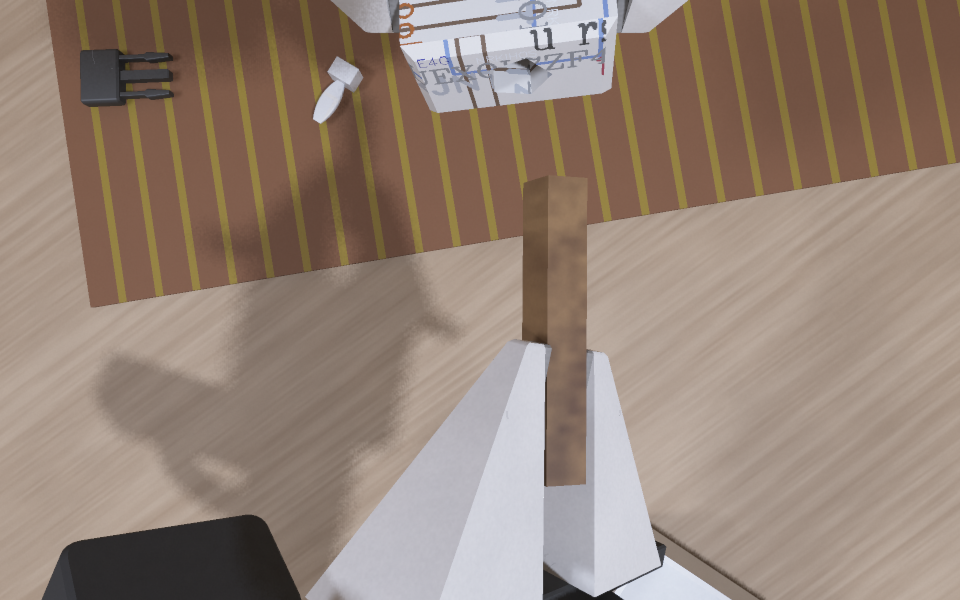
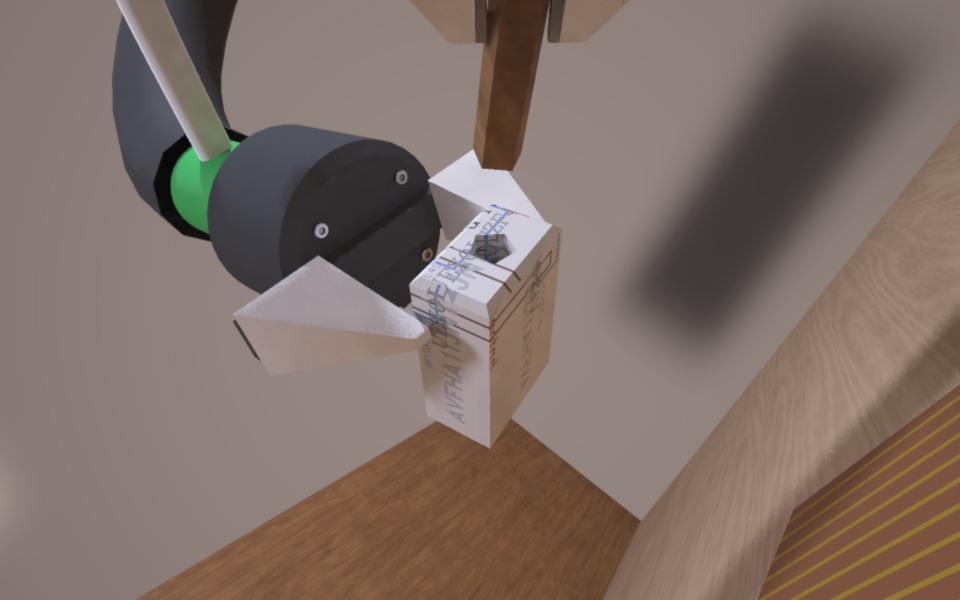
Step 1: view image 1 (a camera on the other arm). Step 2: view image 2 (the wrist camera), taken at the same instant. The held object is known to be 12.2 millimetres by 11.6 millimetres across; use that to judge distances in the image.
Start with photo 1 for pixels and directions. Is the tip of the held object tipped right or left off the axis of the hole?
right

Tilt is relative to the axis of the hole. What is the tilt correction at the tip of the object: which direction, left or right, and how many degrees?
Left, 4°

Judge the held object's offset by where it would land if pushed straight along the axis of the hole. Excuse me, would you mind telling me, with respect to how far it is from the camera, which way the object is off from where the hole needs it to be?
Too near the camera

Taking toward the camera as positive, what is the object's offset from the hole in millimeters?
2.5 mm

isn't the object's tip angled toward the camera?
yes

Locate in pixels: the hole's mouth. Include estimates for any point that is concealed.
(518, 78)

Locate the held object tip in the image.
(557, 182)

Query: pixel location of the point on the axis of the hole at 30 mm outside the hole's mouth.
(526, 218)

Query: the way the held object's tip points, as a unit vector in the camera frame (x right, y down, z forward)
[0.01, -1.00, 0.03]

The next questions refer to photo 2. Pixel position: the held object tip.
(497, 155)

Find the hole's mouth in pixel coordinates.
(492, 247)

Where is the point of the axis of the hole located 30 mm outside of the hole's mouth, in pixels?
(491, 149)

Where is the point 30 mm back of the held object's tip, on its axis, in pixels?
(513, 43)

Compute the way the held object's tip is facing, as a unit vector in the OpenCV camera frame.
[-0.09, 0.58, 0.81]

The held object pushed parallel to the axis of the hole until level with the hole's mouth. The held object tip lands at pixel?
(496, 232)

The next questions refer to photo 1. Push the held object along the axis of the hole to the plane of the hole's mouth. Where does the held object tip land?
(549, 68)

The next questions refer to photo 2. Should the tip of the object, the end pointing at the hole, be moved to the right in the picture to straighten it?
Yes
